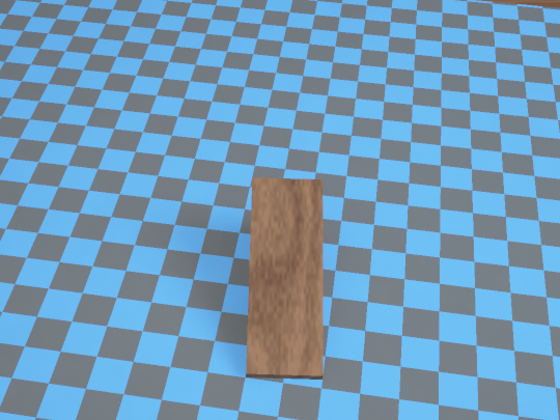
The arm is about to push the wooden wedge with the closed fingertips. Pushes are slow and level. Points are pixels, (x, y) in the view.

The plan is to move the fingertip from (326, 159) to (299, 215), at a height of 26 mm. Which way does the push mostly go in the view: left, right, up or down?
down

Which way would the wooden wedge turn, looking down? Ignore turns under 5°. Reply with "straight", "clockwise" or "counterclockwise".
straight
